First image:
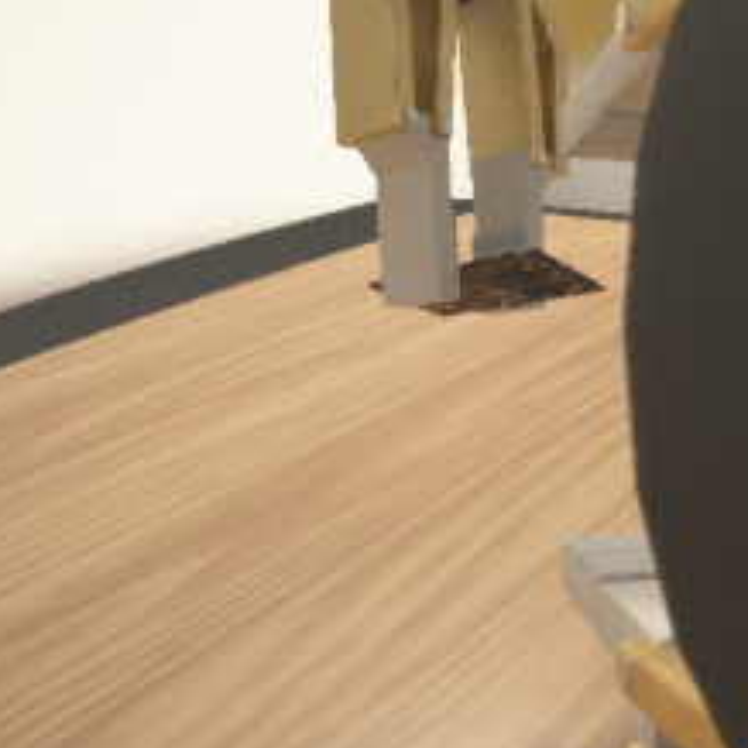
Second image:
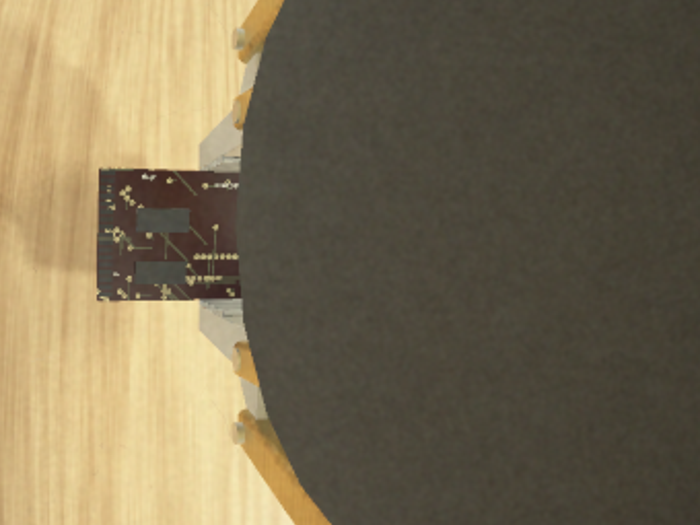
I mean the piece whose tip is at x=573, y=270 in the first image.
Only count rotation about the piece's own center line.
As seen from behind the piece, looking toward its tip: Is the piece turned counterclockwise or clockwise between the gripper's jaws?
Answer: counterclockwise

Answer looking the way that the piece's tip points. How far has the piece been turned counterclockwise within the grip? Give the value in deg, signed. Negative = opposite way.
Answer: 13.1

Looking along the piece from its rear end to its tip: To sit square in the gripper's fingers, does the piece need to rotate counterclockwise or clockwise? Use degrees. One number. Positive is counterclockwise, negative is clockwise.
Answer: -13.1

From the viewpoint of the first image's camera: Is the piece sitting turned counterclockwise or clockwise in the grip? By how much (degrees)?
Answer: clockwise, 13.1 degrees
